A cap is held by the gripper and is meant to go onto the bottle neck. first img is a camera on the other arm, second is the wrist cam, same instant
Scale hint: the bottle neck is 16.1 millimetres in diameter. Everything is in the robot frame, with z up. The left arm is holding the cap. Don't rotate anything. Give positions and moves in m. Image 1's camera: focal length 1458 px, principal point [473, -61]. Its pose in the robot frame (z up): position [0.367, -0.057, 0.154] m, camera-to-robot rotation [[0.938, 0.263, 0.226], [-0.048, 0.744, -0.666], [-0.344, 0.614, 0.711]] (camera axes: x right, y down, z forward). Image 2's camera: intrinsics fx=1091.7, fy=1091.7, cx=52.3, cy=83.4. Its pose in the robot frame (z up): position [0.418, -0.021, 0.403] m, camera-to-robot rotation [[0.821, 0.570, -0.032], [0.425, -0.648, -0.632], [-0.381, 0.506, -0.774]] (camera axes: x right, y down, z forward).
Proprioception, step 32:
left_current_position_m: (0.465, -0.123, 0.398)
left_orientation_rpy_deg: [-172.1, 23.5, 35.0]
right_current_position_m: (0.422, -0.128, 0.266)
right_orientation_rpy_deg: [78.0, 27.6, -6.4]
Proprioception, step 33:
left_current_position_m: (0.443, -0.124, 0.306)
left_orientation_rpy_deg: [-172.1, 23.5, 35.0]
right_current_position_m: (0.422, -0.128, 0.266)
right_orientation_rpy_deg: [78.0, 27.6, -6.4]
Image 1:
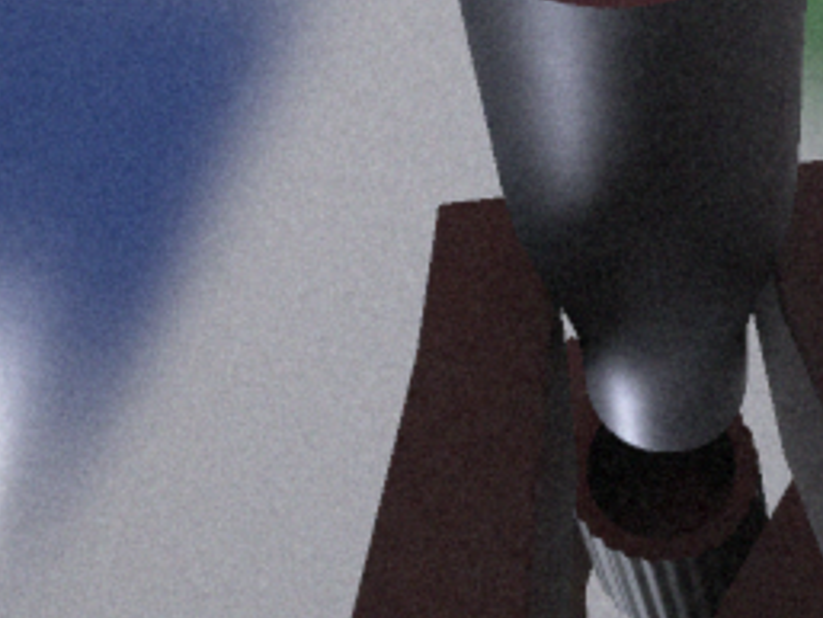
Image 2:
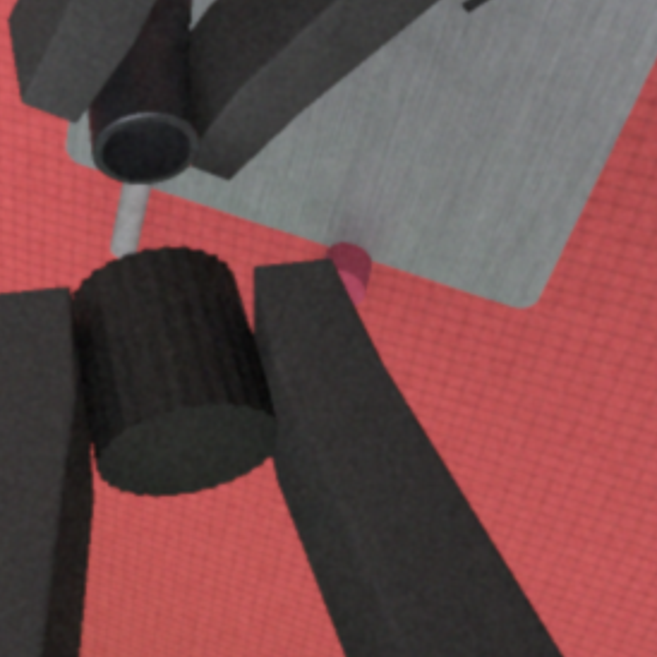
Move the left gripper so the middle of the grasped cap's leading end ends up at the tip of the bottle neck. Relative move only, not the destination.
(-0.010, 0.001, -0.023)
